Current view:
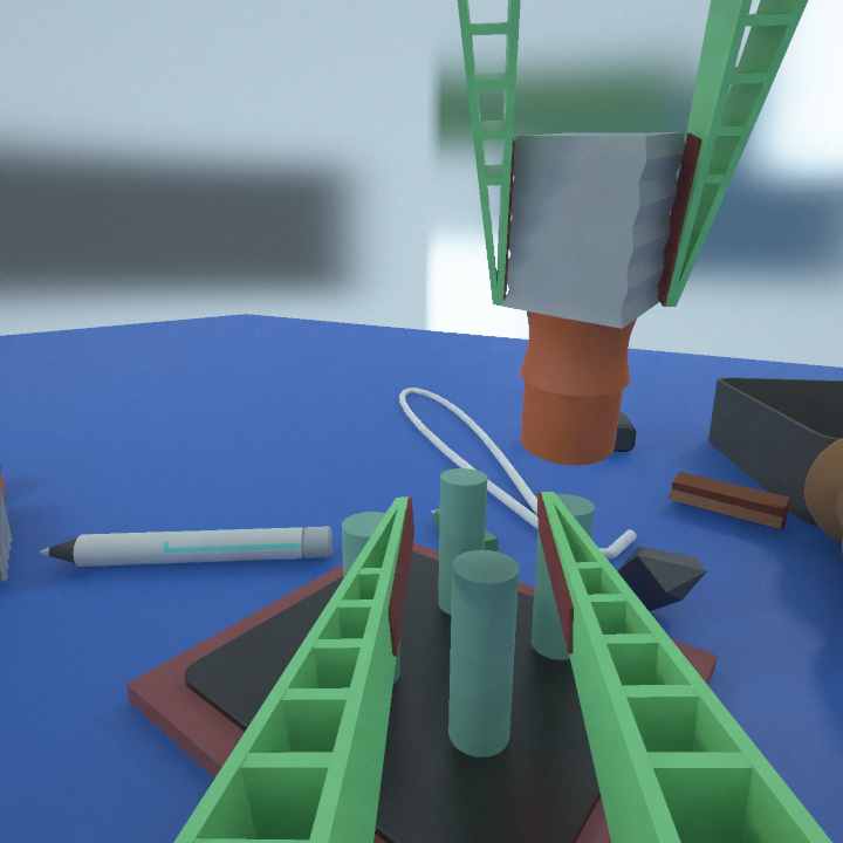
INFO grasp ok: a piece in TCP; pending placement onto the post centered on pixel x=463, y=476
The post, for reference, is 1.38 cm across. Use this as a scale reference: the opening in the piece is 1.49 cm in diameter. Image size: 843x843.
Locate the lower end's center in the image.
[566, 442]

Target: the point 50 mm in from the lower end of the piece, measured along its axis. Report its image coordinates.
[586, 257]

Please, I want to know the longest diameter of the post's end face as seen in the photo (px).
47 px

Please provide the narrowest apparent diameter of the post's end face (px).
17 px

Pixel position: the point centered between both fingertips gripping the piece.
[580, 299]

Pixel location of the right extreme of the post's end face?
[487, 478]

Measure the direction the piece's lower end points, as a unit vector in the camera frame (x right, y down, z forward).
[0.02, 0.89, 0.46]

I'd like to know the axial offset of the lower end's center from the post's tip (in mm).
13 mm

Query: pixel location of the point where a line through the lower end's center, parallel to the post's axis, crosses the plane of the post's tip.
[563, 486]

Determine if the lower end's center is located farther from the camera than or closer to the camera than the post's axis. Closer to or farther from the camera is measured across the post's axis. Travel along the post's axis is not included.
closer

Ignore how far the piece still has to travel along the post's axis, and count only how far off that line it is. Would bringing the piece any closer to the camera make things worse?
Yes

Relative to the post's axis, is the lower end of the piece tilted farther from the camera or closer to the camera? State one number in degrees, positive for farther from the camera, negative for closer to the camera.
12

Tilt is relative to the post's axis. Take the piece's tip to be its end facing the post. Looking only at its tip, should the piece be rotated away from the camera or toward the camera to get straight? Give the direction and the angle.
Toward the camera, 12°
